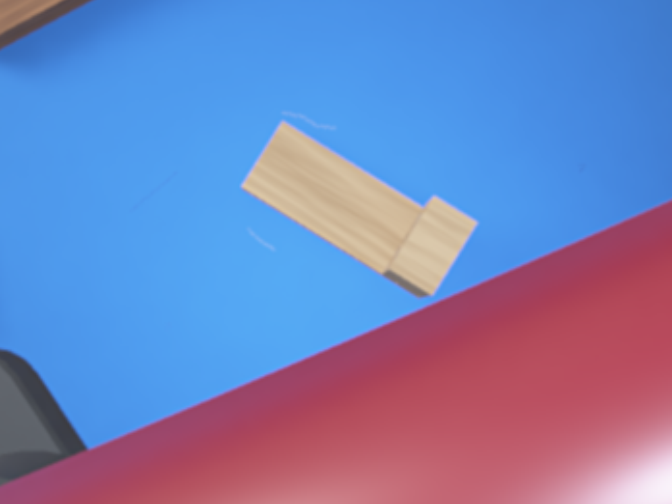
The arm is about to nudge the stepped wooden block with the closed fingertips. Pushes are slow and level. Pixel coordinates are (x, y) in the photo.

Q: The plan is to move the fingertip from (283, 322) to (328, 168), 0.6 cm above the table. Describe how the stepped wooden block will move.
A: It slides, and turns clockwise by about 35° (seen from above).
